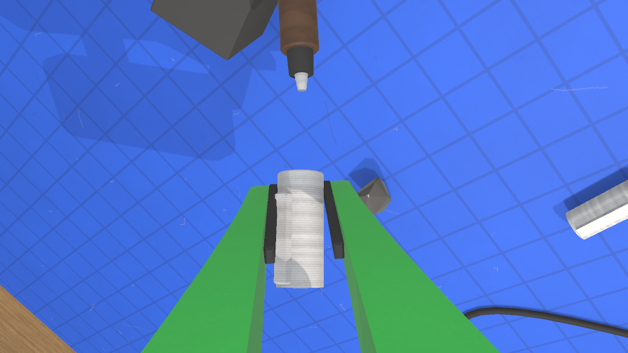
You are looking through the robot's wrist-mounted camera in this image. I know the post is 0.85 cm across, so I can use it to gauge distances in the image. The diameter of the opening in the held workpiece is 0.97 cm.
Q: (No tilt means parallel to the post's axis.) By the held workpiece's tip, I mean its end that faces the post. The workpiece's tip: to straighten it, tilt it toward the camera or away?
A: Toward, by 2°.
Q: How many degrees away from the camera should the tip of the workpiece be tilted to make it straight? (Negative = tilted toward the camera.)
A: -2°
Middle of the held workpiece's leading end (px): x=300, y=173
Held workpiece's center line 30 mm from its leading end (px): x=300, y=277
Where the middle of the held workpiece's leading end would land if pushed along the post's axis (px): x=296, y=87
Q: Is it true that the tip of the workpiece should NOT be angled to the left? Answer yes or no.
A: no
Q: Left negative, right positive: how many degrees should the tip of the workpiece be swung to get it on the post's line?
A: -3°
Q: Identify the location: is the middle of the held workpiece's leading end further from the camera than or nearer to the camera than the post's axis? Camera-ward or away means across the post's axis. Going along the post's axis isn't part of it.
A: Nearer
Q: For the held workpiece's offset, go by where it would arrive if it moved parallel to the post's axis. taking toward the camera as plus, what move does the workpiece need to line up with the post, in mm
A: -3.1 mm
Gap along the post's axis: 26.5 mm
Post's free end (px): x=302, y=90
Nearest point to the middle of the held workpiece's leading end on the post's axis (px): x=306, y=174
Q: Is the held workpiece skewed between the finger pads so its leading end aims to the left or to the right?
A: Right
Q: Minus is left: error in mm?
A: -1.8 mm
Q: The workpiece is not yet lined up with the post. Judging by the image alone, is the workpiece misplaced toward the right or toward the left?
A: Toward the left
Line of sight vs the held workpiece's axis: 79 degrees
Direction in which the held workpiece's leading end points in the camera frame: [0.00, -0.98, 0.19]
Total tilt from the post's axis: 4 degrees
